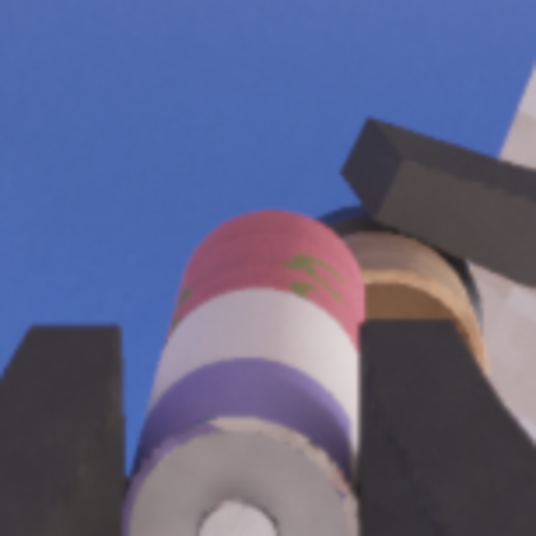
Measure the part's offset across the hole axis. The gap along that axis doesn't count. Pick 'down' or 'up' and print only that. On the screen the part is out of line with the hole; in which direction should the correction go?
down
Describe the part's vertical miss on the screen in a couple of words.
Too far up
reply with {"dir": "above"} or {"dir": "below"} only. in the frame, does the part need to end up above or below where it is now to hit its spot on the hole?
{"dir": "below"}
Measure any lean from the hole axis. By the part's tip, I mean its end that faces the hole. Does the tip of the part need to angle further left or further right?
Further left
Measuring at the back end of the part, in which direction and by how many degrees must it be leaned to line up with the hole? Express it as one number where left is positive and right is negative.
-3°
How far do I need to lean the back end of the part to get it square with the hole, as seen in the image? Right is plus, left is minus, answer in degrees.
3°
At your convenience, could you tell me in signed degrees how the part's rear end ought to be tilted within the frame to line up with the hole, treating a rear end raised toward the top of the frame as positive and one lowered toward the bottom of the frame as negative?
+4°
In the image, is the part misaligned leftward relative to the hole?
Yes
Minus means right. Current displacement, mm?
11.8 mm
